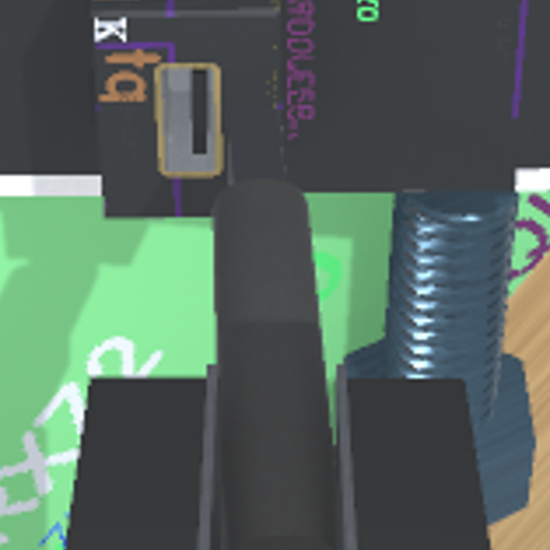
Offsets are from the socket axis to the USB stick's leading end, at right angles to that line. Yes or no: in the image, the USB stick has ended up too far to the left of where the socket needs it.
No
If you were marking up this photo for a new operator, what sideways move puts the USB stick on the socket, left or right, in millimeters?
Left, 6.0 mm
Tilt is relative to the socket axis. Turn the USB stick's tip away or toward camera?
toward
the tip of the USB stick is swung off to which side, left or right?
left
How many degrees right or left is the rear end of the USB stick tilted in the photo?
2° right.
